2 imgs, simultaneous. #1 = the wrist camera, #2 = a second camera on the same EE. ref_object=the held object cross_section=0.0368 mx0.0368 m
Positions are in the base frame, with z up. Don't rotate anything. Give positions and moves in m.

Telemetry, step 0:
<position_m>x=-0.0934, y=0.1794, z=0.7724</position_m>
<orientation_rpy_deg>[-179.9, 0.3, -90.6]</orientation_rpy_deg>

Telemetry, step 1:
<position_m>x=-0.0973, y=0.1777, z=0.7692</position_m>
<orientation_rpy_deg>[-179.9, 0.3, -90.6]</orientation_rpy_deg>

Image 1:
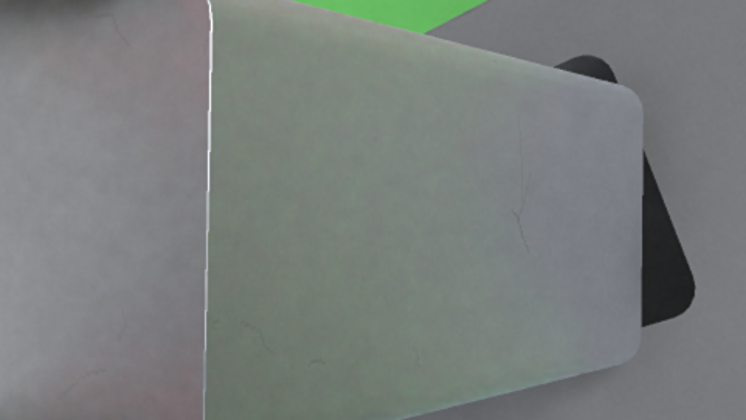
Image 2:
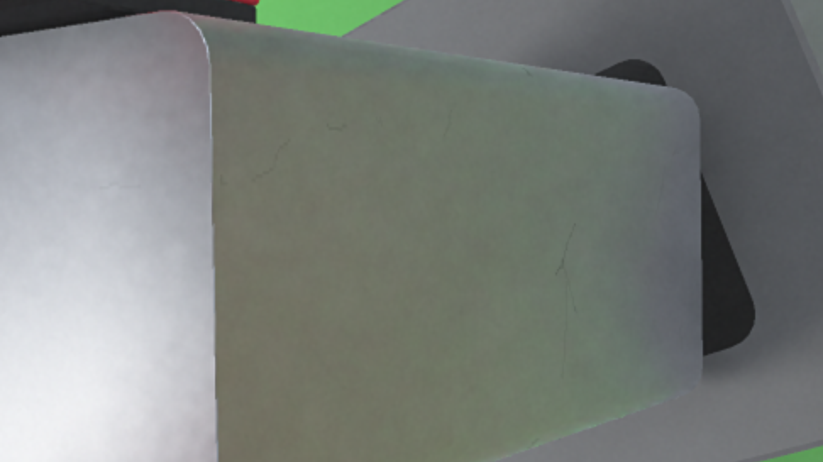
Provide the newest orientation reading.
[-179.9, 0.3, -90.6]
